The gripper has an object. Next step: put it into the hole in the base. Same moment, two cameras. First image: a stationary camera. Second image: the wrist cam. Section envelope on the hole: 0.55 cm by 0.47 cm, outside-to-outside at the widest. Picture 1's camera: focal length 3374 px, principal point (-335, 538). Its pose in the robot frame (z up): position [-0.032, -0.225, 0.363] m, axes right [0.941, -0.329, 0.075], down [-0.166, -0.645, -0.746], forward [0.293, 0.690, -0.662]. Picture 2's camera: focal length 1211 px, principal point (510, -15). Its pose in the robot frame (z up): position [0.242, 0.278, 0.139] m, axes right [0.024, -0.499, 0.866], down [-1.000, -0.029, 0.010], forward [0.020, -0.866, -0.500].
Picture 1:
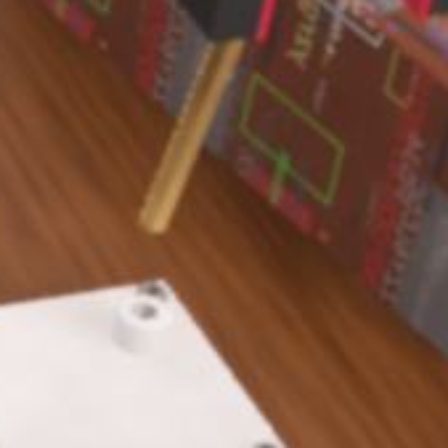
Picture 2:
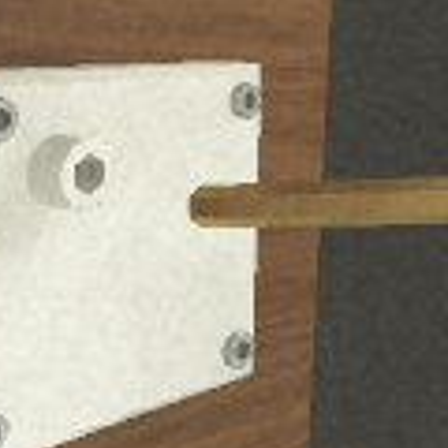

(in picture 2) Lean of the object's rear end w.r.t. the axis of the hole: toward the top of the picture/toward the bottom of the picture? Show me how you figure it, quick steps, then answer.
Leading end at (198, 206)
30 mm back along its center line: (420, 201)
If it were straight, that would be at (404, 234)
The difference has a component of 35.8 px toward the top of the picture
At about 9.38 px/mm, that's 35.8 / 9.38 = 3.8 mm
Its rear end leans asin(3.8 / 30) = 7° that way, so its leading end points toward the bottom of the picture
Answer: Up

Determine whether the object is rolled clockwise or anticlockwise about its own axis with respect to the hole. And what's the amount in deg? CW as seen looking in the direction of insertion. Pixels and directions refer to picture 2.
Can't tell exactly from this view: probably between 22° clockwise and 6° anticlockwise. I'd look again from closer, or from another side.

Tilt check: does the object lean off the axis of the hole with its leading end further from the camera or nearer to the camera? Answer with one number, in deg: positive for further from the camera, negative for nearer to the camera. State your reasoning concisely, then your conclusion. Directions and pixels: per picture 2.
If it were straight, the object would be seen about 47° from end-on
It's seen about 52° from end-on
Its rear end leans 52 - 47 = 5° further from the camera, so its leading end points nearer to the camera
Answer: -5

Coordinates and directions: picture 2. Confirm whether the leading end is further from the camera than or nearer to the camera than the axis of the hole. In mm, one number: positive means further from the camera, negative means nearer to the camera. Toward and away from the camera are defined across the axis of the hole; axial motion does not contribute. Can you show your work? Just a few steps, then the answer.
Picture 2: leading end at (198, 206), hole at (89, 174)
Picture 1: leading end at (151, 224), hole at (143, 310)
Let g be the gap along the axis, d the offset away from picture 2's camera, and s the offset downward in picture 2
s ≈ 2.1 mm
In picture 2 it looks 13.0 mm out along the axis: 0.66 g + 0.75 d - 0.01 s = 13.0
In picture 1 it looks 14.3 mm out along the axis: 0.8 g - 0.56 d - 0.21 s = 14.3
Solving: g = 18.9 mm, d = 0.7 mm
Answer: 0.7
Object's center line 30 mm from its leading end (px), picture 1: (209, 84)
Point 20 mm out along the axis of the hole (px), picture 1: (164, 215)
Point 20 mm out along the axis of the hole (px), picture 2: (205, 189)
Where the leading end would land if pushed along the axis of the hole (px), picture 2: (90, 191)
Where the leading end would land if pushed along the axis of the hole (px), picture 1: (132, 313)

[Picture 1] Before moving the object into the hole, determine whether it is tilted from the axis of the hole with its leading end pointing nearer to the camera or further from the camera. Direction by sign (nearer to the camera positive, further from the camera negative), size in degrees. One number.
-2
